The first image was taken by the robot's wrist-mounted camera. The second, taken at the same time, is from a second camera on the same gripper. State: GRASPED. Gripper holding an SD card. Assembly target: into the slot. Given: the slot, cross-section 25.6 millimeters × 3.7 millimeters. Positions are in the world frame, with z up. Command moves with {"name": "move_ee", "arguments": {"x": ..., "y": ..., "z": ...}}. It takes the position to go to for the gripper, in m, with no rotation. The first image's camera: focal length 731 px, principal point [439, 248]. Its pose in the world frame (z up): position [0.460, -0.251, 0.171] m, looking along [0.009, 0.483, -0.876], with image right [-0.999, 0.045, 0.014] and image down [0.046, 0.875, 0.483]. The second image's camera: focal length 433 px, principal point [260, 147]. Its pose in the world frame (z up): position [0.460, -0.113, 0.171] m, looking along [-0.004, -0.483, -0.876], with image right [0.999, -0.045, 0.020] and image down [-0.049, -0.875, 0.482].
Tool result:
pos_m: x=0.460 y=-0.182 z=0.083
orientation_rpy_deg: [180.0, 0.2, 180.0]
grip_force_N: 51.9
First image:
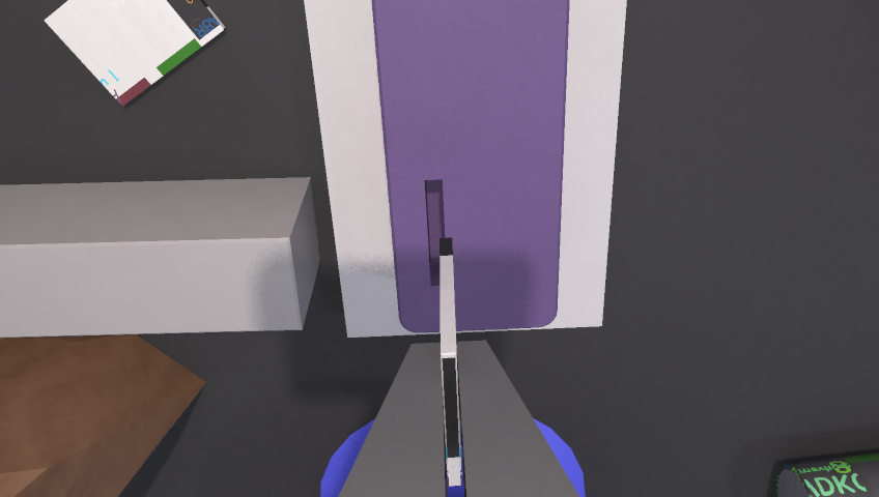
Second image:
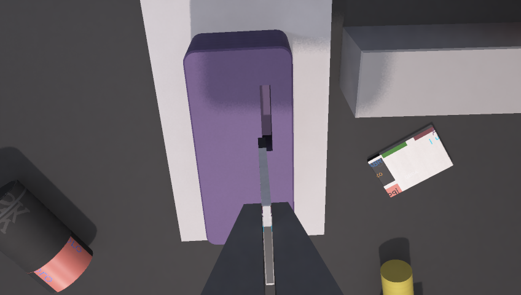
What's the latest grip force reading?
51.9 N
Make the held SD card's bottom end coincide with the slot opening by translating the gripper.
{"name": "move_ee", "arguments": {"x": 0.462, "y": -0.179, "z": 0.053}}
